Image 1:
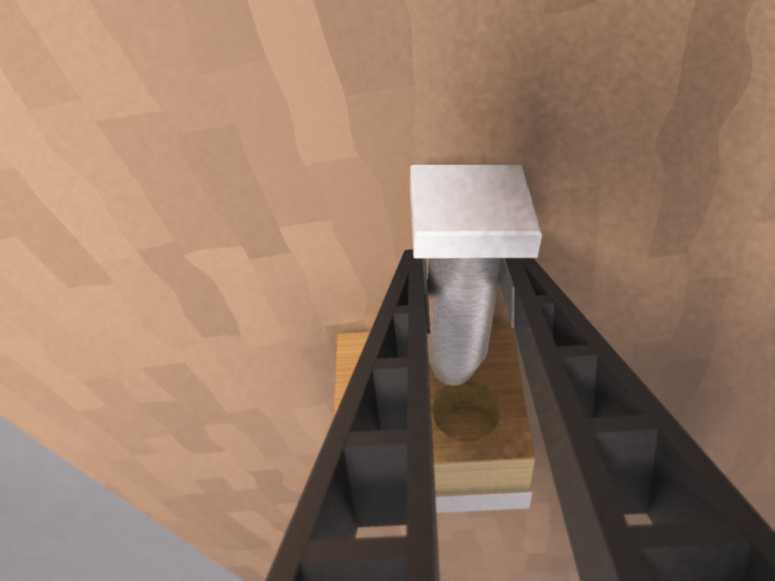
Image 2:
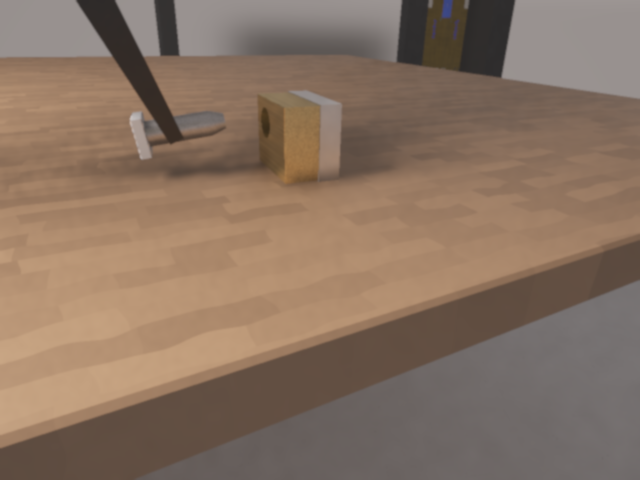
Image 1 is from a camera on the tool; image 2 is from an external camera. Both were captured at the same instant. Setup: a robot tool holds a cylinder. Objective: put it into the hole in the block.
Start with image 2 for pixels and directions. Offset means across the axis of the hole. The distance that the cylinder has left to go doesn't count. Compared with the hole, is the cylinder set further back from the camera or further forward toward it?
Further forward

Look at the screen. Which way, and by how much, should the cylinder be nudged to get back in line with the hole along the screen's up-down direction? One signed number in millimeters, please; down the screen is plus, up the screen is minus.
+2.4 mm

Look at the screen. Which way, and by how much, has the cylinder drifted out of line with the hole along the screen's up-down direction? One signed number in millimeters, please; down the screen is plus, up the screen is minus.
-2.4 mm

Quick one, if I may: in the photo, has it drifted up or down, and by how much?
Up, 2.4 mm

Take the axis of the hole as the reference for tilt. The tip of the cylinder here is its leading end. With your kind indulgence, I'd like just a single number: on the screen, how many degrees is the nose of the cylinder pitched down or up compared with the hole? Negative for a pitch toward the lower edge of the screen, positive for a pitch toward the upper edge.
+7°

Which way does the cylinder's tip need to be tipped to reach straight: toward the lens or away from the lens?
Away from the lens, by 8°.

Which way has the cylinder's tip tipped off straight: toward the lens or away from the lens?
Toward the lens, by 8°.
